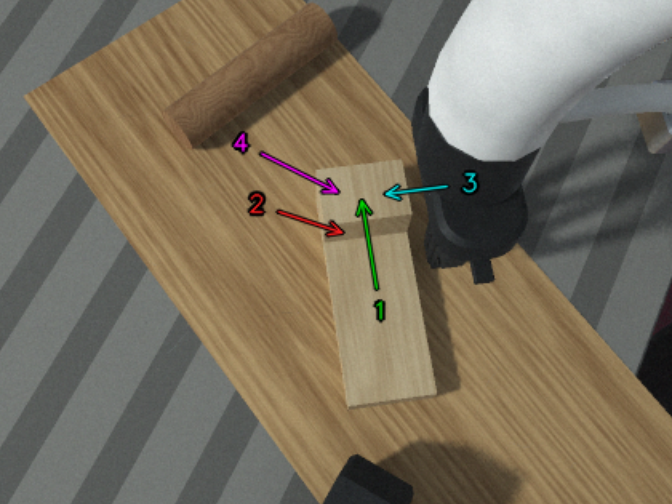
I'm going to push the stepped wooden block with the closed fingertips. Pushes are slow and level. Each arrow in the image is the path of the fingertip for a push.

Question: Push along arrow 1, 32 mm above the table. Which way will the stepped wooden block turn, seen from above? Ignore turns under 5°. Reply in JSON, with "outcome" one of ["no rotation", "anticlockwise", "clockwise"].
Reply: {"outcome": "no rotation"}
